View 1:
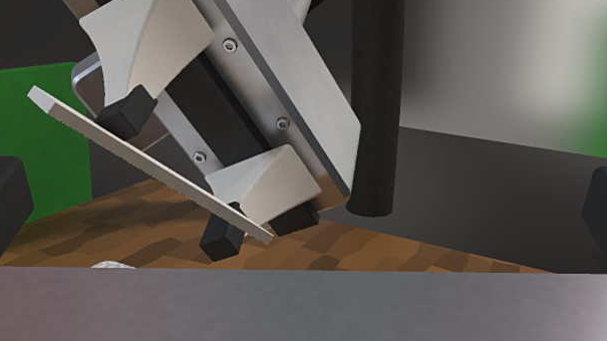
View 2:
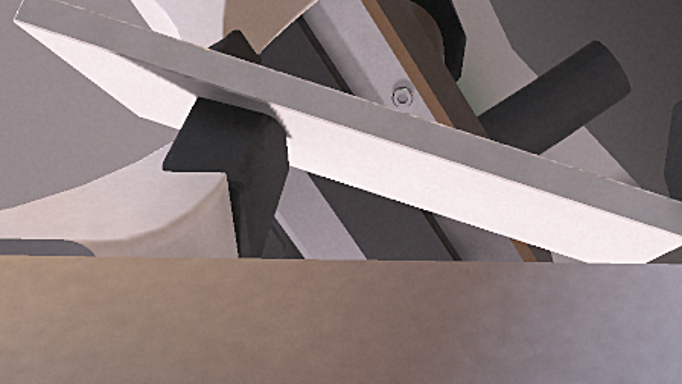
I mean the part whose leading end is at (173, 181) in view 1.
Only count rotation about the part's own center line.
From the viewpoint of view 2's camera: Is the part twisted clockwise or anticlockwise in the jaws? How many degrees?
17° clockwise
